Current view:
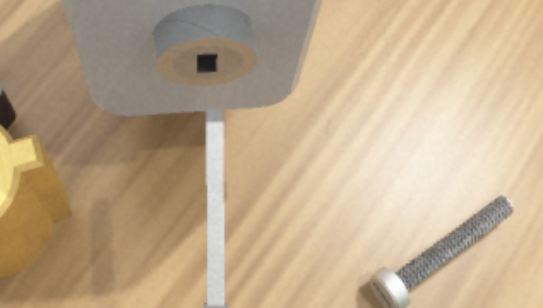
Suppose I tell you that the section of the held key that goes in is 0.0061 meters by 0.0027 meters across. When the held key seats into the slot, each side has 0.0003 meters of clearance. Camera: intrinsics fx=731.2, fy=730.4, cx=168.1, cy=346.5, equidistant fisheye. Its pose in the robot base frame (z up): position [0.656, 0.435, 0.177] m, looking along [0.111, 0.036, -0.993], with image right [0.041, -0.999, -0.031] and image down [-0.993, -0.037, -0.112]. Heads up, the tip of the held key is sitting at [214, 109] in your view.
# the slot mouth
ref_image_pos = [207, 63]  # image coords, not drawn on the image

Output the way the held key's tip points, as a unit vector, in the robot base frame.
[0.99, 0.03, 0.14]

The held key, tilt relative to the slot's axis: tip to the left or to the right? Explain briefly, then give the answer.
Tip at [214, 109]
30 mm back along its center line: [215, 289]
If it were straight, that would be at [230, 285]
The difference has a component of 15.4 px to the left
At about 6.31 px/mm, that's 15.4 / 6.31 = 2.4 mm
Its back end leans asin(2.4 / 30) = 5° that way, so its tip points to the right
Final answer: Right

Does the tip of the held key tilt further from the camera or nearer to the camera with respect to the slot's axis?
Nearer

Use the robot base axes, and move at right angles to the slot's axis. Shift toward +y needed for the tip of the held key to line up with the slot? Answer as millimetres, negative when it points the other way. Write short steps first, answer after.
Move to the right ≈ -0.5 mm, along [0.11, -0.99, 0.07]
Move further from the camera ≈ 0.6 mm, along [0.01, -0.07, -1.00]
y: -0.5 × -0.99 + 0.6 × -0.07 = 0.5 mm
Final answer: +0.5

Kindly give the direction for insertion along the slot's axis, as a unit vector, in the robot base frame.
[0.99, 0.11, 0.00]

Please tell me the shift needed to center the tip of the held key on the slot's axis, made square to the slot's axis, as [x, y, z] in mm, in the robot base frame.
[-0.1, 0.5, -0.6]

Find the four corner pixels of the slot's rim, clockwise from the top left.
[197, 54], [217, 53], [216, 71], [197, 72]

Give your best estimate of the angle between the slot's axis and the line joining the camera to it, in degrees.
61

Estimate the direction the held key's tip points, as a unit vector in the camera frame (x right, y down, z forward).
[0.00, -1.00, -0.03]

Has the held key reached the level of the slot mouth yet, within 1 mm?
No

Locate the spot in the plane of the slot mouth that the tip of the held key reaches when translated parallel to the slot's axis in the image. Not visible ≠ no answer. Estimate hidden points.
[209, 61]

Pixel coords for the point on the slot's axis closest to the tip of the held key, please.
[211, 111]
